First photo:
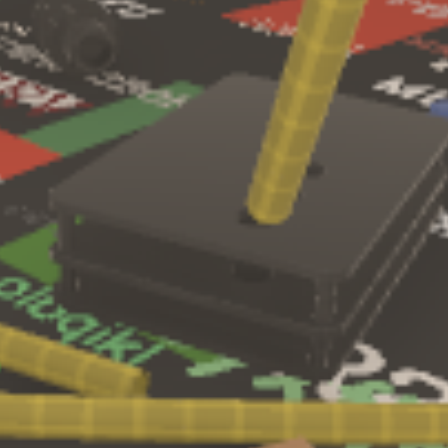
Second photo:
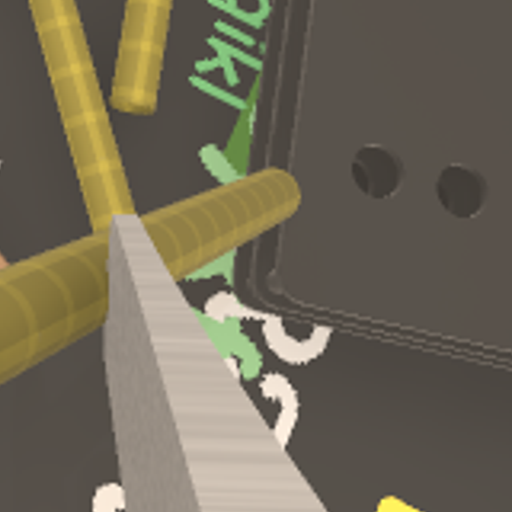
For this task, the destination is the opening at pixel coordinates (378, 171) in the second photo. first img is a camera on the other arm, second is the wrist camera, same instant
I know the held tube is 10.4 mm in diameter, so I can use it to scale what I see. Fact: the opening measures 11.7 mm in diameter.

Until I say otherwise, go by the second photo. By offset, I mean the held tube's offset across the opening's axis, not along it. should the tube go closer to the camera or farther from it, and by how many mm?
farther from the camera, 31.2 mm

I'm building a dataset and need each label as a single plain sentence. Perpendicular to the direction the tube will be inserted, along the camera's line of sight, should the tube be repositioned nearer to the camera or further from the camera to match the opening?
It should be repositioned further from the camera.

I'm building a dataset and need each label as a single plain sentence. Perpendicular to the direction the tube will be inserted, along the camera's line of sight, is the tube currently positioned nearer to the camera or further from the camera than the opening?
It is positioned nearer to the camera.

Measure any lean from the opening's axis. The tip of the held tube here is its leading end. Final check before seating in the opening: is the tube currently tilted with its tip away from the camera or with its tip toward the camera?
It is tilted with its tip 32.6° away from the camera.
